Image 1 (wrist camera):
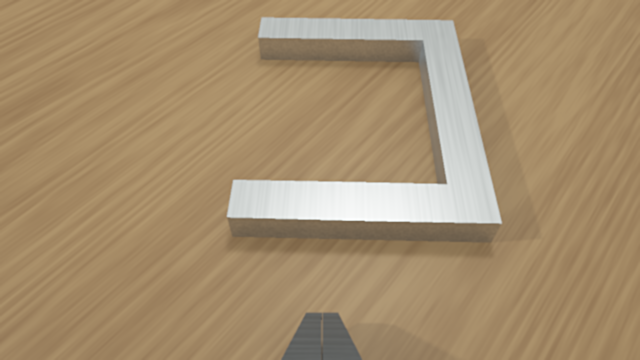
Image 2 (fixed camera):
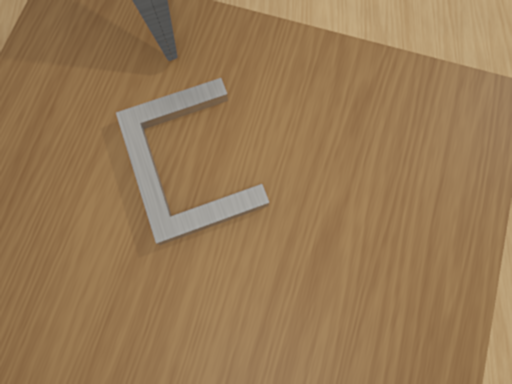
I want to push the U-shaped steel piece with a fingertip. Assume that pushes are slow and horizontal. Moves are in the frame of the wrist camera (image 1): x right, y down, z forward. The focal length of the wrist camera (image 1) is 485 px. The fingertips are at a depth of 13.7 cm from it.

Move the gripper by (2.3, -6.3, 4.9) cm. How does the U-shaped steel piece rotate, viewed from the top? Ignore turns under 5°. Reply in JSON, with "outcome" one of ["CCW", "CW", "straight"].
{"outcome": "straight"}

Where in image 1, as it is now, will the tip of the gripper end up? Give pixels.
(381, 123)

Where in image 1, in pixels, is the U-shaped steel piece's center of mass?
(387, 113)

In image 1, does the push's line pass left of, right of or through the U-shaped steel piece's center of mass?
Through it
